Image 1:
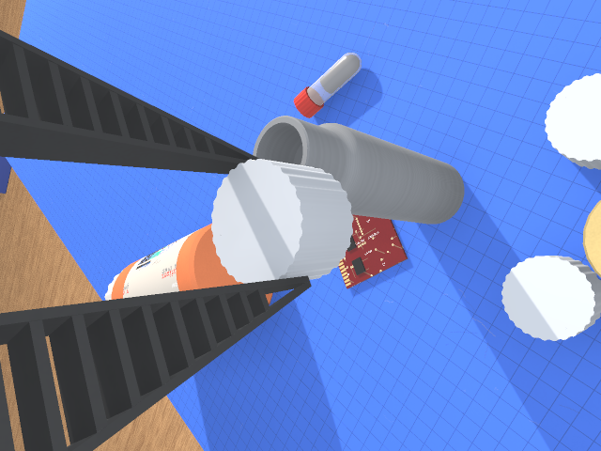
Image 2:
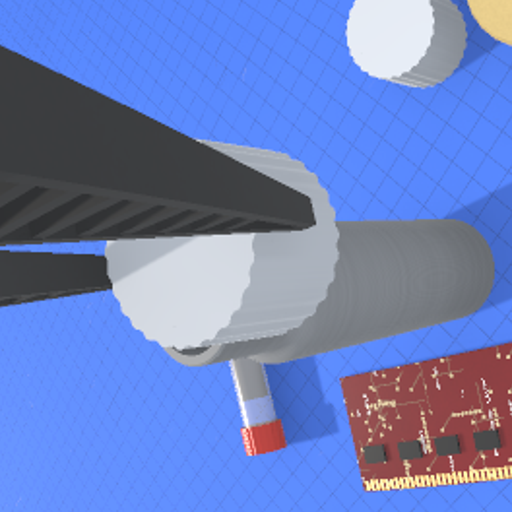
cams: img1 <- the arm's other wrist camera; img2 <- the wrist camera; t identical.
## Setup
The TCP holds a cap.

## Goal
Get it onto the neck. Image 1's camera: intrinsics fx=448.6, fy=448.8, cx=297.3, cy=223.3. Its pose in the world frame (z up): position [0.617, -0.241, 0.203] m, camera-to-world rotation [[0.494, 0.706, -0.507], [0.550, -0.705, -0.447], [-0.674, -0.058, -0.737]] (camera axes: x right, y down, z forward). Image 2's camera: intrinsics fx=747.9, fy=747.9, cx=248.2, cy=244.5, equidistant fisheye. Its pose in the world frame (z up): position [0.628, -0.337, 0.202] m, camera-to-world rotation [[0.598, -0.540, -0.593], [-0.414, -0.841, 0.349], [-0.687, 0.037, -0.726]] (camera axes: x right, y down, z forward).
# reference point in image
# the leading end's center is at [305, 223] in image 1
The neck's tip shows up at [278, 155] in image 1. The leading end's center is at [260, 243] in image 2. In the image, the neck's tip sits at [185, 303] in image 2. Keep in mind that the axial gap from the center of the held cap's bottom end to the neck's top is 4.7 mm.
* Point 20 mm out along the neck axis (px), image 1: [227, 143]
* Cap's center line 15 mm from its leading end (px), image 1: [268, 223]
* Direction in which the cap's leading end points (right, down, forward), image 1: [0.64, 0.00, 0.77]
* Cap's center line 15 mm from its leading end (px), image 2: [197, 243]
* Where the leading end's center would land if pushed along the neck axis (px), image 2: [279, 242]
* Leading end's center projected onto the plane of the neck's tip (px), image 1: [316, 224]
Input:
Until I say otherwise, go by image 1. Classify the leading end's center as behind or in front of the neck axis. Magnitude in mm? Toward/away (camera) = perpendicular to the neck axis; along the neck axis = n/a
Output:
20.1 mm in front
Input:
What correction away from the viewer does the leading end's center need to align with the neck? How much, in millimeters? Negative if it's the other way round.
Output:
20.1
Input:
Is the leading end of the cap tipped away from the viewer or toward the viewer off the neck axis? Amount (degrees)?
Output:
3 degrees away
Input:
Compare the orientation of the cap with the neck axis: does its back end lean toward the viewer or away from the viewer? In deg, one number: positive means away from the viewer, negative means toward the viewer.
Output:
-3
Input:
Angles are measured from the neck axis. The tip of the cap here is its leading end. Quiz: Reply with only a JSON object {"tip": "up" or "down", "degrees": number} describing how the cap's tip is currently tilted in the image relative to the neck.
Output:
{"tip": "up", "degrees": 3}
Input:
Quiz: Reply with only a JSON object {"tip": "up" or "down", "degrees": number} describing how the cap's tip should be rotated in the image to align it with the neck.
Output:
{"tip": "down", "degrees": 3}
